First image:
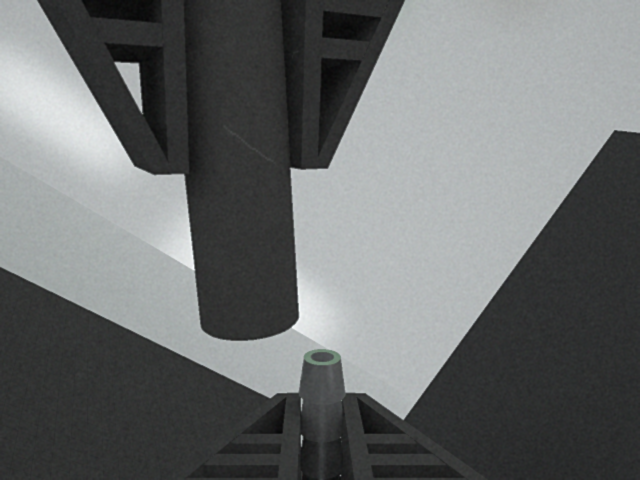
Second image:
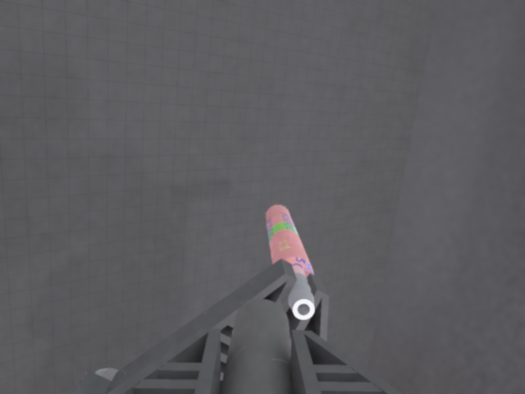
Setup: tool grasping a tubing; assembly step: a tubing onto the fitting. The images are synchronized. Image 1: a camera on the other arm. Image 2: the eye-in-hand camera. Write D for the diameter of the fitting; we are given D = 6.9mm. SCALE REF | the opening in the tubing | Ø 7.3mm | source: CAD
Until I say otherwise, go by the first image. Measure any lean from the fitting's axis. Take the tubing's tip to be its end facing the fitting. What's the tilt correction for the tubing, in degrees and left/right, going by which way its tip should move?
3° left
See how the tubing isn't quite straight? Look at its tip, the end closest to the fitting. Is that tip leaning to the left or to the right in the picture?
Right
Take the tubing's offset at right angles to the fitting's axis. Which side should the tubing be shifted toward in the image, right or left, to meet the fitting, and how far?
Right, 9.8 mm
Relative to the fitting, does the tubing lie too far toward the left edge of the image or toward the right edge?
It lies too far toward the left edge.
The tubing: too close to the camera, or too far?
Too close
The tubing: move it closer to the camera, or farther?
Farther
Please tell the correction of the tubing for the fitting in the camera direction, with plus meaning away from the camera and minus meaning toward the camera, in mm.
+4.8 mm
